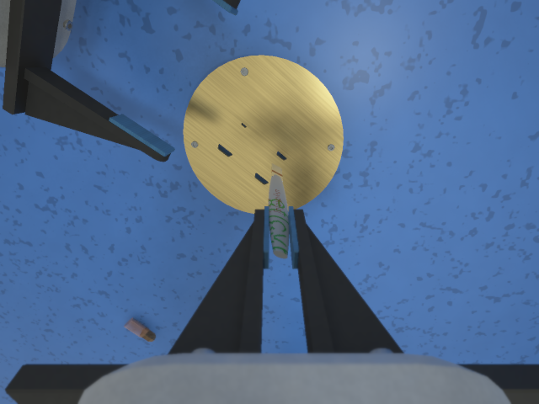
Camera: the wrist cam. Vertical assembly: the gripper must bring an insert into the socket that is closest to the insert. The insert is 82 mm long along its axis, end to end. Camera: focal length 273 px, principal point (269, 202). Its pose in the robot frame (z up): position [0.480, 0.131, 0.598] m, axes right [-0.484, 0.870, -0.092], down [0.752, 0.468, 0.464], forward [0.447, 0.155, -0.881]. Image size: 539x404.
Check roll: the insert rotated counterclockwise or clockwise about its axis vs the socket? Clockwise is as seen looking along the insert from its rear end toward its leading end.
counterclockwise
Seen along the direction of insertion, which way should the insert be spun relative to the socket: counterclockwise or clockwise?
It should be spun clockwise.
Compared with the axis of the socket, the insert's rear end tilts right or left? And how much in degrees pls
6° right
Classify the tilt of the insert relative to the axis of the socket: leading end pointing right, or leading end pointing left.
left
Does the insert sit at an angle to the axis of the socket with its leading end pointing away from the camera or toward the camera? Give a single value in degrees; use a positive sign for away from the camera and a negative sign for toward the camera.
-3
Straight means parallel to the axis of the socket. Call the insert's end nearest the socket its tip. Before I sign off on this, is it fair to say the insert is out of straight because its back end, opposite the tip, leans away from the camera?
Yes
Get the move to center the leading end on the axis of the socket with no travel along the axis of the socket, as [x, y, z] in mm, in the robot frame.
[-4.5, 0.6, 0.0]
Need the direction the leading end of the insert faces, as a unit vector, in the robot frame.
[-0.02, -0.12, -0.99]
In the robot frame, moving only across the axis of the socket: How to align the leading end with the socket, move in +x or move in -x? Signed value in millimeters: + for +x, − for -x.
-5
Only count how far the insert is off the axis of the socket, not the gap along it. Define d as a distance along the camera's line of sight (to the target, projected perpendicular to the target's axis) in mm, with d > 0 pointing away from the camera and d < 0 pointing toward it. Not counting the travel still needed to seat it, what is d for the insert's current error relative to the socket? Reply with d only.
4
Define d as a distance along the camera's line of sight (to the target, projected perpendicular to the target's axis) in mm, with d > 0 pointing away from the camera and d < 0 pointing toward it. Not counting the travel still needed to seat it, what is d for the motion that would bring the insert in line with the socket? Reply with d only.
-4
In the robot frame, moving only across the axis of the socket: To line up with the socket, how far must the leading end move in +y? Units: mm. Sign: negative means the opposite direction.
1
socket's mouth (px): (281, 156)
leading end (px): (276, 166)
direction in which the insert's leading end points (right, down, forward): [0.00, -0.53, 0.85]
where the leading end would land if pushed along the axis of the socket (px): (277, 161)
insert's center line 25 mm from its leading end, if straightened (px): (273, 182)
